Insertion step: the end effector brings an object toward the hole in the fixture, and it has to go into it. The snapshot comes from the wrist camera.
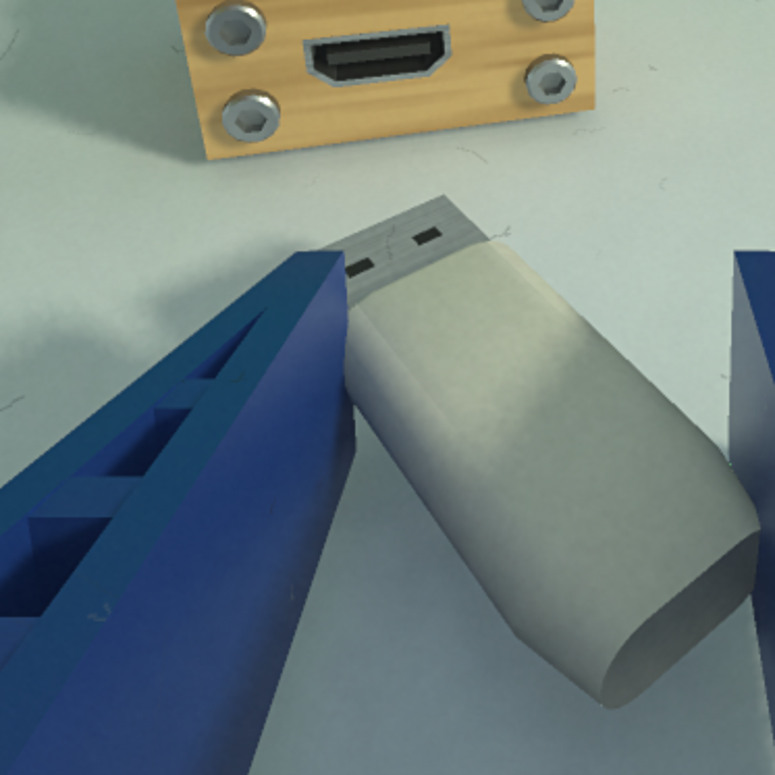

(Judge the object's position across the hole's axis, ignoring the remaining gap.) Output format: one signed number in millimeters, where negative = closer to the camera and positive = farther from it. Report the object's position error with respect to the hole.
3.0

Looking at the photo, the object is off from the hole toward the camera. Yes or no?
No

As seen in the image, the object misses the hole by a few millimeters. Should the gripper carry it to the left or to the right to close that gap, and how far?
To the right, 1.7 mm

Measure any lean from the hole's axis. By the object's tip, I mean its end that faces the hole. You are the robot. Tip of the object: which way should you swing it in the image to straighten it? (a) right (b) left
a

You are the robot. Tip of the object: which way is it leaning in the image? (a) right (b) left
b
